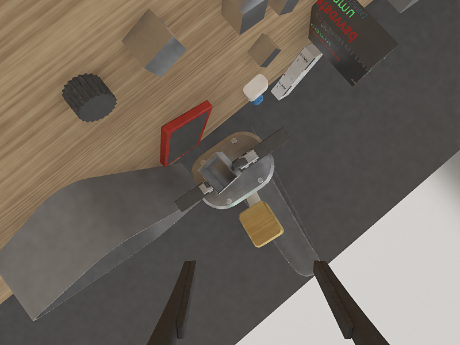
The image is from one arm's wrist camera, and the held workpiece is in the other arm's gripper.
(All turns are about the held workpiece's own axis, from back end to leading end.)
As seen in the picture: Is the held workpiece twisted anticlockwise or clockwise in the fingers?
anticlockwise

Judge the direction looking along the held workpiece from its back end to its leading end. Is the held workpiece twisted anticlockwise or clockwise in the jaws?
clockwise
